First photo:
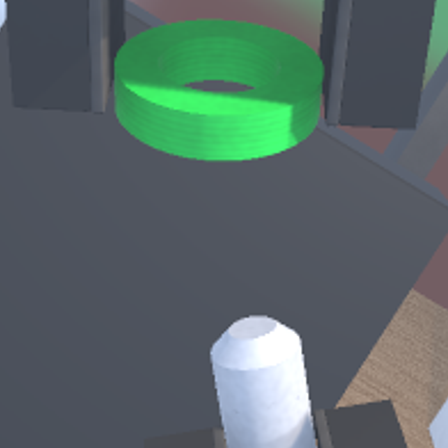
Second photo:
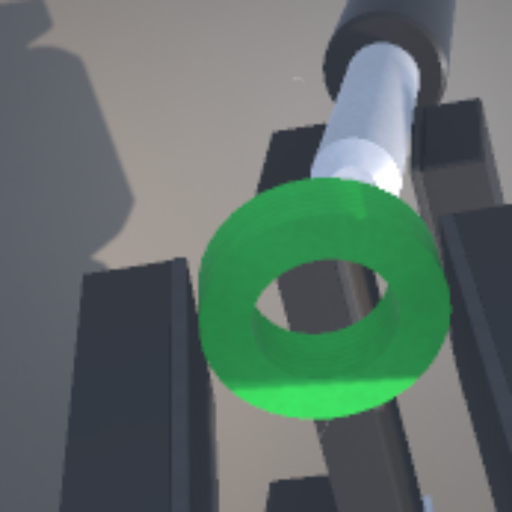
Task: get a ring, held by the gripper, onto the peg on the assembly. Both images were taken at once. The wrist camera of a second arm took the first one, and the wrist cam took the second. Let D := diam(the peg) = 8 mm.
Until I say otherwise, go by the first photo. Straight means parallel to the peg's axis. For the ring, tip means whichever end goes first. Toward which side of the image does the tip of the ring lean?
Left
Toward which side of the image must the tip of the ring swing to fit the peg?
Right
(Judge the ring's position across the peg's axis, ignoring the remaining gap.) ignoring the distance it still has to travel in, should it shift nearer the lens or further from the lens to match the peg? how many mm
nearer the lens, 1.7 mm
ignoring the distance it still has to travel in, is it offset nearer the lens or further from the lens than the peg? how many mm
further from the lens, 1.7 mm
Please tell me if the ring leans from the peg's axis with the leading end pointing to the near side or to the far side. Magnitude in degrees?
17 deg to the far side
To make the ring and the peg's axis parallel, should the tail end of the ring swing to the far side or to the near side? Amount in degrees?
17 deg to the far side
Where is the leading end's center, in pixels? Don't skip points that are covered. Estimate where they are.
[217, 108]
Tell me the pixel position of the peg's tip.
[252, 327]
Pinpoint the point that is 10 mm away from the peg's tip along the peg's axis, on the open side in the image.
[235, 221]
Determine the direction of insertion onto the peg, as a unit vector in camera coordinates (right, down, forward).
[0.15, 0.96, 0.24]
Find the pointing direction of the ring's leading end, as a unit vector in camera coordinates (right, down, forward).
[-0.06, 0.87, 0.49]
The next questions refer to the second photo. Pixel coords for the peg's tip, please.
[352, 190]
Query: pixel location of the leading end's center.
[319, 277]
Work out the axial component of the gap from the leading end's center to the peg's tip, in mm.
19.7
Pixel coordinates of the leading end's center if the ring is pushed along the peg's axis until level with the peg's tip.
[349, 171]
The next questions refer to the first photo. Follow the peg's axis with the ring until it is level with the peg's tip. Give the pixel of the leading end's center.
[251, 318]
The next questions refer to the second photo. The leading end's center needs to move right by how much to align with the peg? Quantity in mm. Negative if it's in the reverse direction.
+0.7
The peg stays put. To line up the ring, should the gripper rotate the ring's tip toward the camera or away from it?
Rotate the tip 10° away from the camera.
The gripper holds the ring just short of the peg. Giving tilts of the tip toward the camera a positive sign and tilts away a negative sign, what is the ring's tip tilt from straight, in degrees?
+10°
